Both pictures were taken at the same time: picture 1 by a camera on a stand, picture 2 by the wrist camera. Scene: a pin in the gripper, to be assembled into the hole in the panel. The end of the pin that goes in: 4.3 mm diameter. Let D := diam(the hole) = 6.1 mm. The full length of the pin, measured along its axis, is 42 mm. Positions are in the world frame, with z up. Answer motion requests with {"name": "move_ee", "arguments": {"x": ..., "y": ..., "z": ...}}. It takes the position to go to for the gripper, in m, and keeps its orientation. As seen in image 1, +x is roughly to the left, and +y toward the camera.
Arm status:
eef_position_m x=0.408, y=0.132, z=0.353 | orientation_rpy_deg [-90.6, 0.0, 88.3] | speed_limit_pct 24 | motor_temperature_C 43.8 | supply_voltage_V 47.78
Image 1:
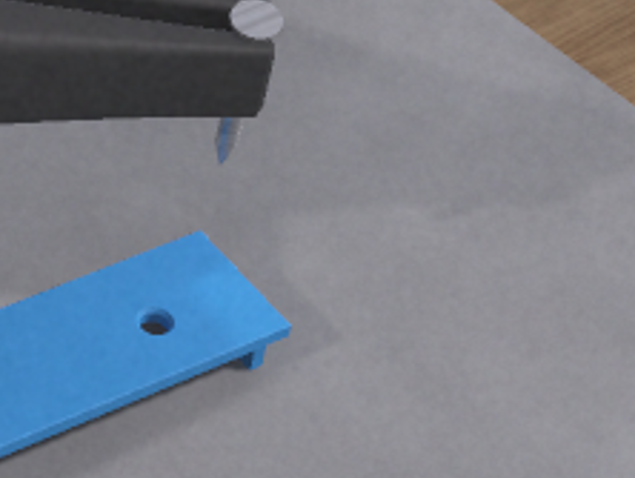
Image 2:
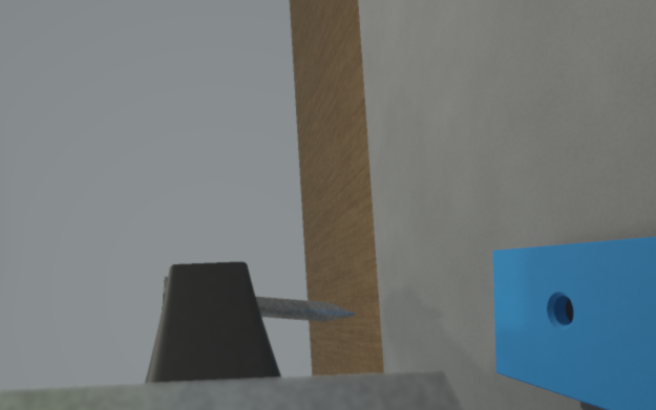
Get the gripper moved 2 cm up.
{"name": "move_ee", "arguments": {"x": 0.408, "y": 0.132, "z": 0.373}}

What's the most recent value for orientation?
[-90.6, 0.0, 88.3]

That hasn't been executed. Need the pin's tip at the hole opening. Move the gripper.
{"name": "move_ee", "arguments": {"x": 0.415, "y": 0.136, "z": 0.314}}
